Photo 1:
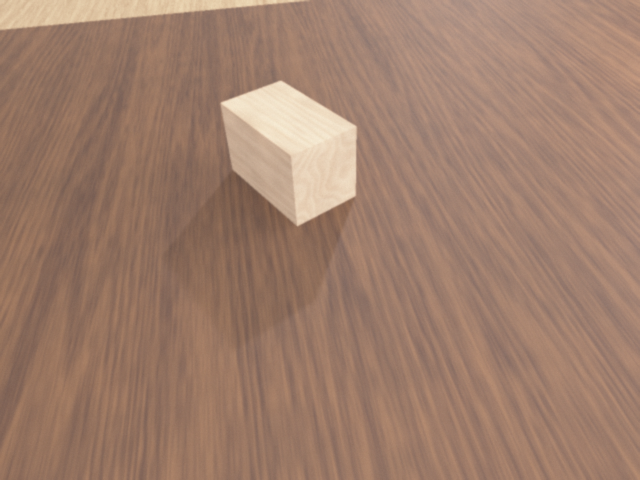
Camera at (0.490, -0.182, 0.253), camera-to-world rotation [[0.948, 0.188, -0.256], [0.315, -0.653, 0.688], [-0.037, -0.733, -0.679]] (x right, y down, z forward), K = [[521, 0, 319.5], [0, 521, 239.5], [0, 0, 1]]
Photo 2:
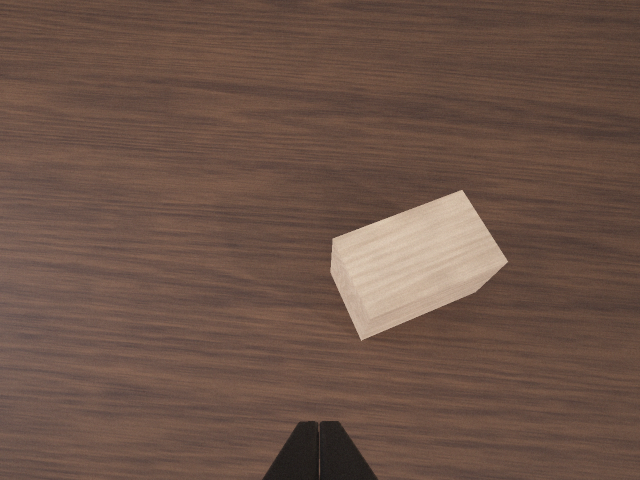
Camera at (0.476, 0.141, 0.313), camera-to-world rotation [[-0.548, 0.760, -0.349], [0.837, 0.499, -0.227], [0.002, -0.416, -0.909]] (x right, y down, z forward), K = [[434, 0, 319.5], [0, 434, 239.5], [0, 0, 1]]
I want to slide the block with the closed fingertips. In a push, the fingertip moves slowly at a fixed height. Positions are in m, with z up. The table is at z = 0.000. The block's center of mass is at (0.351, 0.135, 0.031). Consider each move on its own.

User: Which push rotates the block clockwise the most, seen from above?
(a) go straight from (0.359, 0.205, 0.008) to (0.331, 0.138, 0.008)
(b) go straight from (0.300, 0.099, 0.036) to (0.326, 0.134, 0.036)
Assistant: (b)

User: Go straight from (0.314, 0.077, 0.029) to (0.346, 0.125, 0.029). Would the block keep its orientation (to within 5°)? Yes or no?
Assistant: Yes

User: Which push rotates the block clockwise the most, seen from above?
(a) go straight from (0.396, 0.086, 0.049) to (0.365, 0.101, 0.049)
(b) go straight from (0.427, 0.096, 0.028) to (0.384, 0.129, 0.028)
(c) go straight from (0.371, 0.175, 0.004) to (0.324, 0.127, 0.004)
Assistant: (a)
